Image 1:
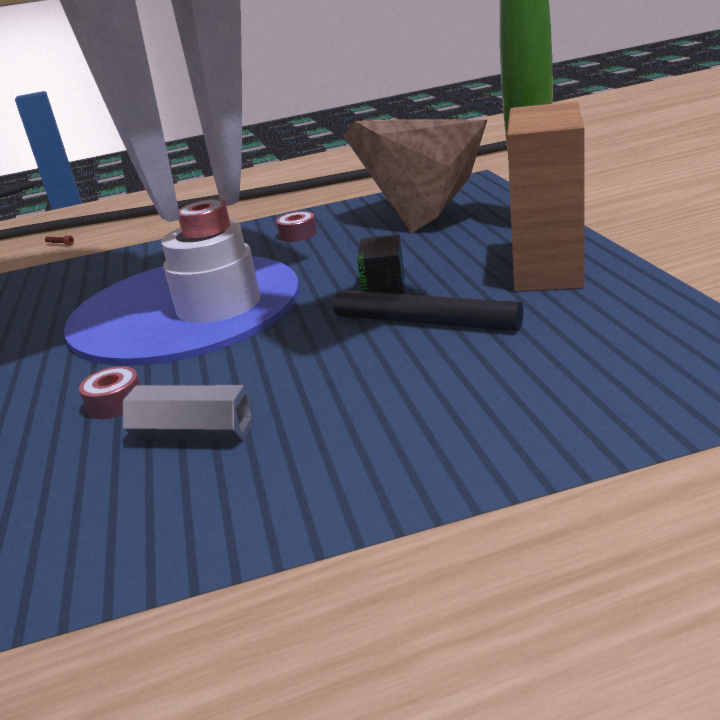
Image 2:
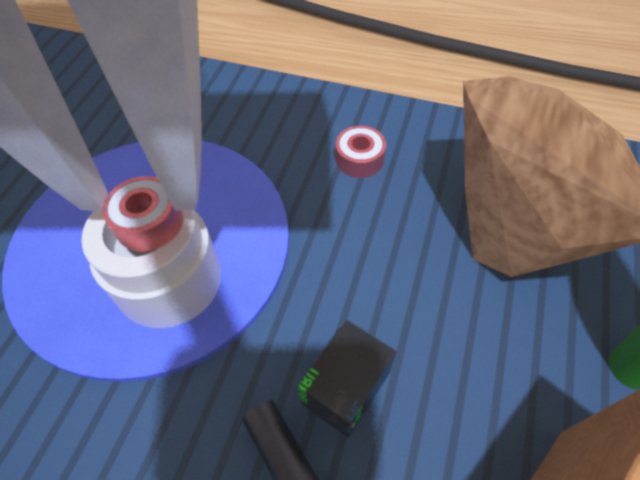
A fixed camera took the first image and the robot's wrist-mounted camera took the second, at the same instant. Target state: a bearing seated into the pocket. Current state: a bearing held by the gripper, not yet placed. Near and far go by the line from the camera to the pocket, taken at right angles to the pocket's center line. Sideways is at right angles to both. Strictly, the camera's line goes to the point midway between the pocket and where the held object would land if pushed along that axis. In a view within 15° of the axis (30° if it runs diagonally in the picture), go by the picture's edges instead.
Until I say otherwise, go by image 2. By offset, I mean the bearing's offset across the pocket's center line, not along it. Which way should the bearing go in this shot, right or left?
It should go left.
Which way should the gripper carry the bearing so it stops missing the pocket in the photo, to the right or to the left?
It should carry it to the left.
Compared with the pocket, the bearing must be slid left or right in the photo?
Left
